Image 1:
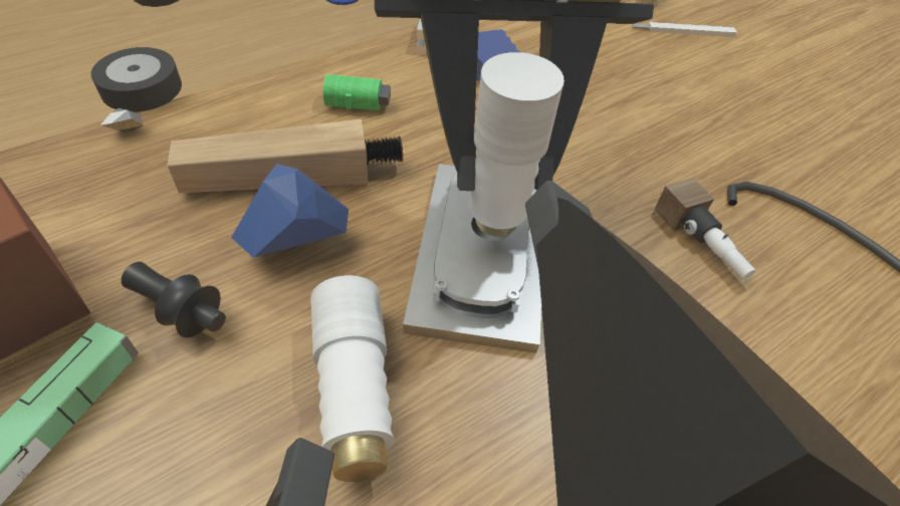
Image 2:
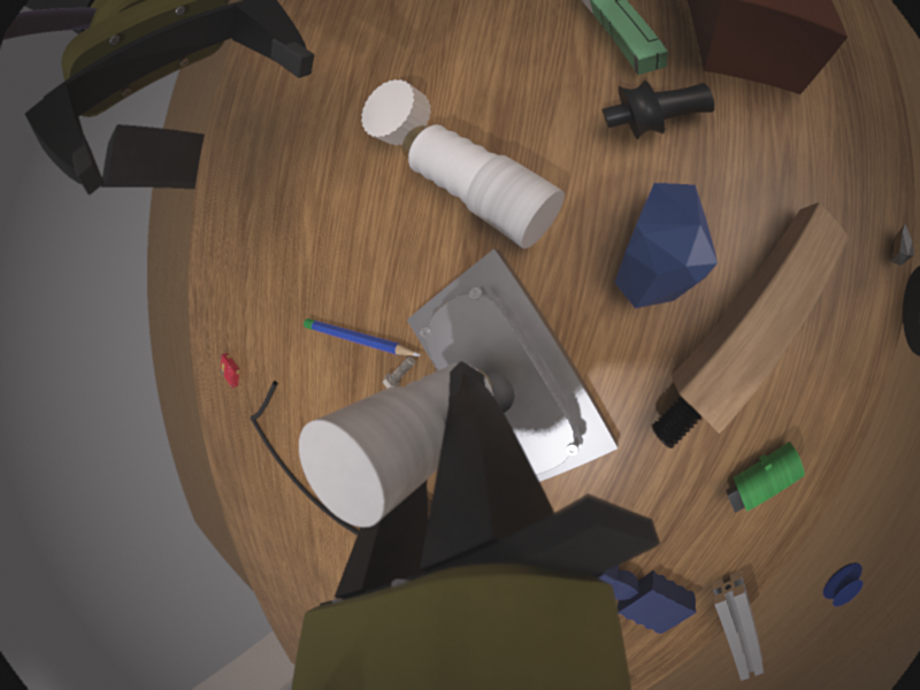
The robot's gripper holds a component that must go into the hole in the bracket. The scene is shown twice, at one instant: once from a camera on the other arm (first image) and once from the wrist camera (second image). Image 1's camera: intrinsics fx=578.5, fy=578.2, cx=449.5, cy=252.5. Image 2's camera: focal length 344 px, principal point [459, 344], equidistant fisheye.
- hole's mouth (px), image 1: [491, 225]
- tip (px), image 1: [496, 221]
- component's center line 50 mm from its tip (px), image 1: [510, 142]
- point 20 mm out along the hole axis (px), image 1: [496, 197]
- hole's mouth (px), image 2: [493, 393]
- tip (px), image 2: [472, 388]
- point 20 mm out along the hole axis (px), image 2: [475, 408]
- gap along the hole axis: 10.8 mm
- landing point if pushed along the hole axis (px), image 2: [482, 382]
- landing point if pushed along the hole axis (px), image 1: [494, 235]
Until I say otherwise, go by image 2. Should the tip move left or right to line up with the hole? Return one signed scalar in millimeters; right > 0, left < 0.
5.7
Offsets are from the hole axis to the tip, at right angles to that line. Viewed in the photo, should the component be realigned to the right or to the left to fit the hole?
Right
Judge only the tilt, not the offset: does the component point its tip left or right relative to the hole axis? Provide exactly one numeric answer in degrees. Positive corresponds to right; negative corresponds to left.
0
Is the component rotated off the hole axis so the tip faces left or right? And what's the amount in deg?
0 degrees
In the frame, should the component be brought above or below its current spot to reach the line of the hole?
Below
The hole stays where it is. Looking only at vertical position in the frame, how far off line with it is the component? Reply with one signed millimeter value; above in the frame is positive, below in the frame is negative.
+4.9 mm
